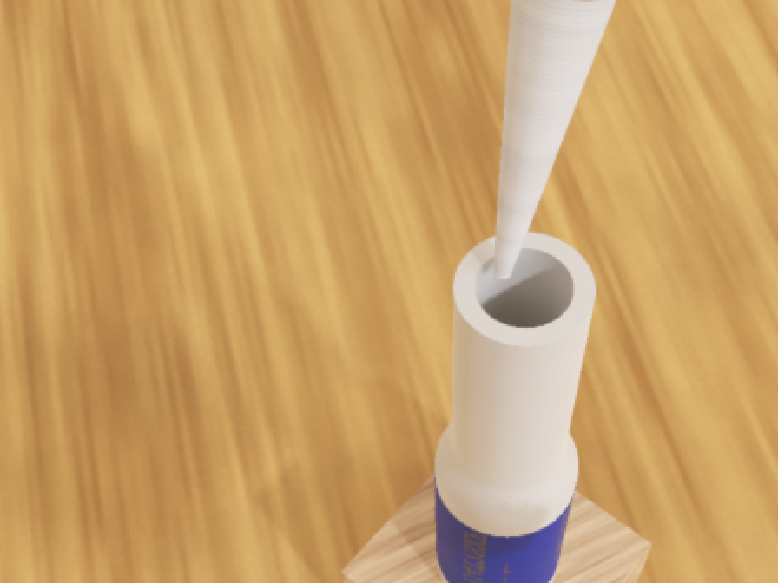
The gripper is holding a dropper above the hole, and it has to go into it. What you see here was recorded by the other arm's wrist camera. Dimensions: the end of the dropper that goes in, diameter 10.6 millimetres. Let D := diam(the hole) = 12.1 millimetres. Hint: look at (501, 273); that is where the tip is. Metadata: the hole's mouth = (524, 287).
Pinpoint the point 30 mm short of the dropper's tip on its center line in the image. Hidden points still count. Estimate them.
(554, 33)
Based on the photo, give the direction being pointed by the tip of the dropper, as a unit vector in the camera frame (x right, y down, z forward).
[-0.12, 0.65, 0.75]
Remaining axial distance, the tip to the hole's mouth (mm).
0.5 mm
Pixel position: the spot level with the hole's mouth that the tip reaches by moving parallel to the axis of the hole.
(501, 276)
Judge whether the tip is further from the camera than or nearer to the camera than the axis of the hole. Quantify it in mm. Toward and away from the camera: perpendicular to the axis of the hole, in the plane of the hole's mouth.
further, 1.5 mm
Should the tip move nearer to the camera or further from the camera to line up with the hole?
nearer
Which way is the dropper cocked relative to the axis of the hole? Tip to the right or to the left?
left
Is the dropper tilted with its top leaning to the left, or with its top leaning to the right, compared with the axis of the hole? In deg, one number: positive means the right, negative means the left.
7
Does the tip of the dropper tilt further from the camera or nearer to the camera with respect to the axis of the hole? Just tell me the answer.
nearer
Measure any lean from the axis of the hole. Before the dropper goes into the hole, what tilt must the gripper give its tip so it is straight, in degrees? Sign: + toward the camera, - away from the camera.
-15°
